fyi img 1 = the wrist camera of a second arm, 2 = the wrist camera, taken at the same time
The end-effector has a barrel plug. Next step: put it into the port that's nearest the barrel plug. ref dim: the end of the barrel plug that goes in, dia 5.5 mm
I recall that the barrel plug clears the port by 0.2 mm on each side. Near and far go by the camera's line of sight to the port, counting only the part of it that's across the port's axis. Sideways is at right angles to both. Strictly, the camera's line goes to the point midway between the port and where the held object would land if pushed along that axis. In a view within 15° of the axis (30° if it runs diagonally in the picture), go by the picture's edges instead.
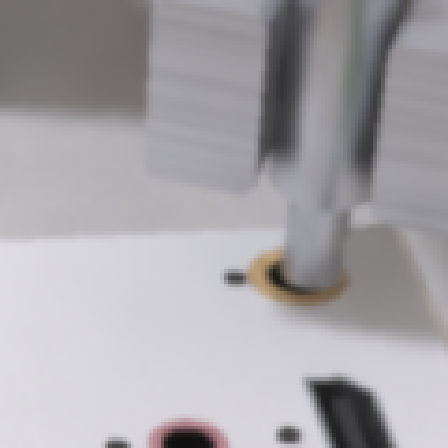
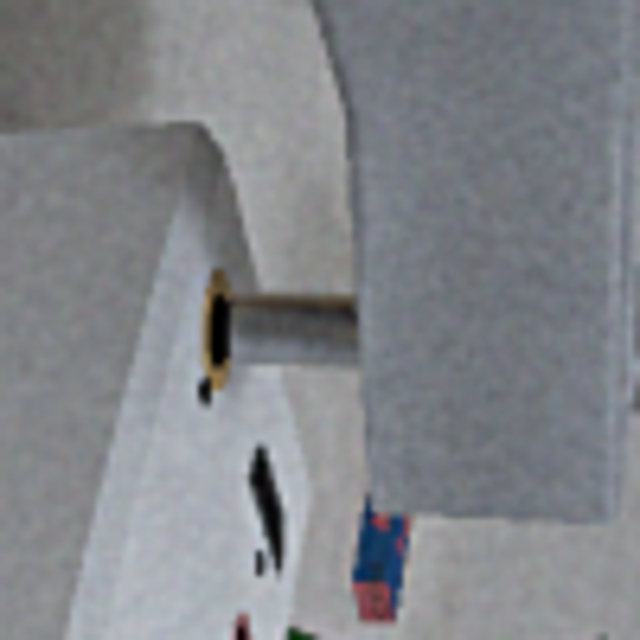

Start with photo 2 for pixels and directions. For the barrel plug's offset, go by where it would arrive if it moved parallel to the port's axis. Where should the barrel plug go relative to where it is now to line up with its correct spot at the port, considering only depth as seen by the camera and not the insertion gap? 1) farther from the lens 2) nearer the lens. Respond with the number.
2
